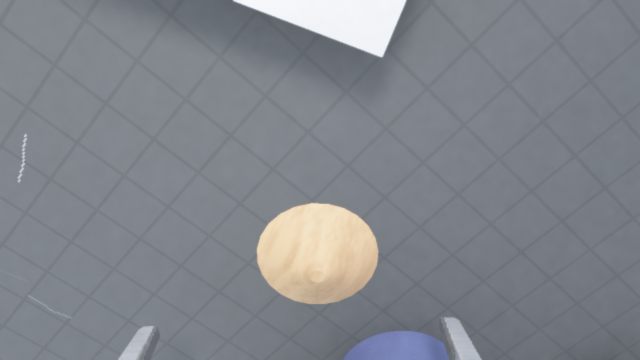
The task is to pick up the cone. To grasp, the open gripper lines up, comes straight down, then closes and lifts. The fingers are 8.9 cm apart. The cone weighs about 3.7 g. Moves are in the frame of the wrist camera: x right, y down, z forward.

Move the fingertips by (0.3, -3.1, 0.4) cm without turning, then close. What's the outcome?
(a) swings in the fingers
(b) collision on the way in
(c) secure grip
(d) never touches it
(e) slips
d
